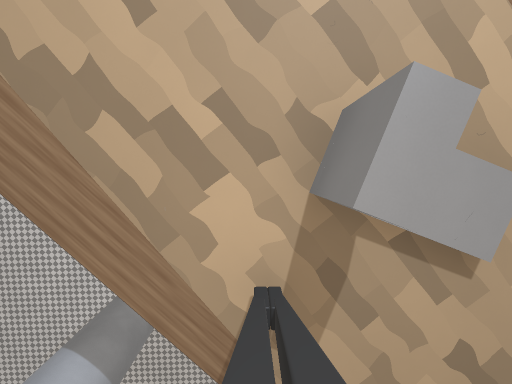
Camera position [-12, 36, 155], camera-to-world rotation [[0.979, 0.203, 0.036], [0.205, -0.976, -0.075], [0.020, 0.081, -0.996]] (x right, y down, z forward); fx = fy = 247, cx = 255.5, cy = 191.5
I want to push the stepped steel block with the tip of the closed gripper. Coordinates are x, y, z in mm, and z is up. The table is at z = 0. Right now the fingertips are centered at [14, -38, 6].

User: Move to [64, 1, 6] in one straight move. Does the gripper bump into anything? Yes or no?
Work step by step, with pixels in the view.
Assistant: Path of the gripper's tip: [267, 296] to [358, 252]
Height above the table: 6 mm to 6 mm
Nothing is in the way.
Answer: No

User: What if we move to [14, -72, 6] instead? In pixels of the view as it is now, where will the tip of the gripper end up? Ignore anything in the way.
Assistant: [256, 346]

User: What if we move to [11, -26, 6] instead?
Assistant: [266, 276]
